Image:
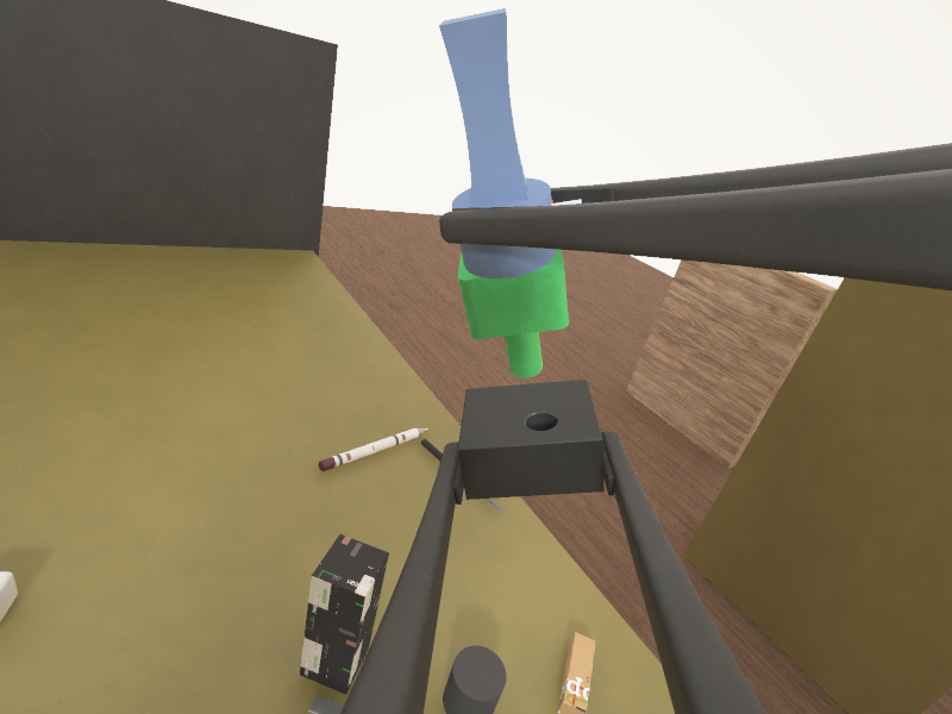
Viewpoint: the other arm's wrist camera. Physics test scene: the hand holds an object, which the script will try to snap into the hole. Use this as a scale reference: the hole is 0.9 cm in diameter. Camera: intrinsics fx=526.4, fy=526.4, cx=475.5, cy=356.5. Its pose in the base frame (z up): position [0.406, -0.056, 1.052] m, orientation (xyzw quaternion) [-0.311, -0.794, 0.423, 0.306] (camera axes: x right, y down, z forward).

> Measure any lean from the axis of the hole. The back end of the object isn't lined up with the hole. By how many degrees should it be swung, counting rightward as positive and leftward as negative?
+2°
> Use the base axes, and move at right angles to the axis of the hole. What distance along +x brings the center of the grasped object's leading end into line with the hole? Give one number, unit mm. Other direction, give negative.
-5.2
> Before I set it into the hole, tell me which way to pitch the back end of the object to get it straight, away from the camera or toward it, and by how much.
Away from the camera by 10°
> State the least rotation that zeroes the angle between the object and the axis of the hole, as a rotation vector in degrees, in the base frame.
[3, -9, -3]
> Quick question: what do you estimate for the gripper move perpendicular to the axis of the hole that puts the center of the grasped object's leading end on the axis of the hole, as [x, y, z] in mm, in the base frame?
[-5.2, -0.6, 1.0]
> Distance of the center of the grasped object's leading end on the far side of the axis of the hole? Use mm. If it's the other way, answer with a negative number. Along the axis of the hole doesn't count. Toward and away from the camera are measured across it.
-4.5
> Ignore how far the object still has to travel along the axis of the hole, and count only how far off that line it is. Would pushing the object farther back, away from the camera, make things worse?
No
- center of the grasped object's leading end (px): [526, 368]
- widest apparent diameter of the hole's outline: 32 px
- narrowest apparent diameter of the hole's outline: 18 px
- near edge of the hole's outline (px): [542, 430]
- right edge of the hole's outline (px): [557, 419]
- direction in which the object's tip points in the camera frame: [0.17, 0.79, 0.59]
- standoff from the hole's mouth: 19.9 mm
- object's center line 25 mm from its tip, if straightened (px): [517, 276]
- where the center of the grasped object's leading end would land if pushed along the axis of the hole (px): [532, 431]
